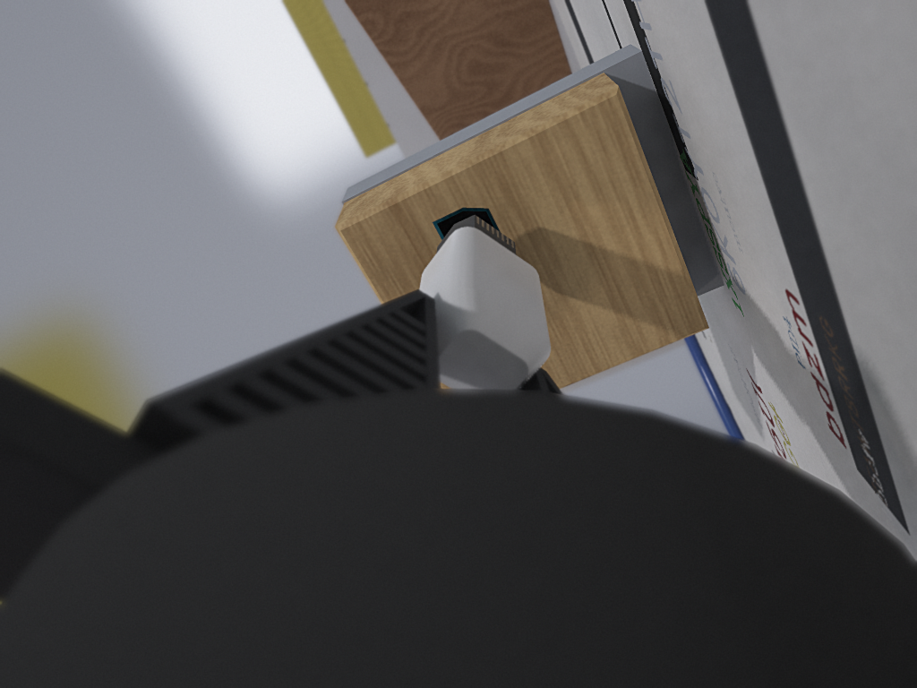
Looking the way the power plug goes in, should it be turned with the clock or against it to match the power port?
With it

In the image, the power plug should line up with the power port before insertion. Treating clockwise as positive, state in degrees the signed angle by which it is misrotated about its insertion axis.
-28°

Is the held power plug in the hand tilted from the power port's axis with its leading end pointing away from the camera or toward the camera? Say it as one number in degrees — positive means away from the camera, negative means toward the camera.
-1

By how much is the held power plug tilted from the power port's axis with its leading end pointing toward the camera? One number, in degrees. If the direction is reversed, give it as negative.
1

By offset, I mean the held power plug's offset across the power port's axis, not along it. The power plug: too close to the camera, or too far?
Too close
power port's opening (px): (474, 242)
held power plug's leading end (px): (480, 246)
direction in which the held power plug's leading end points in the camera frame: [0.03, -0.50, 0.87]
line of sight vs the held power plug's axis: 23°
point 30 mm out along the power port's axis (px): (479, 308)

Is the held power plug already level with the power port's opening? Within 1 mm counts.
no
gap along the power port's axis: 5.7 mm
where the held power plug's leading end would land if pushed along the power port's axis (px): (479, 236)
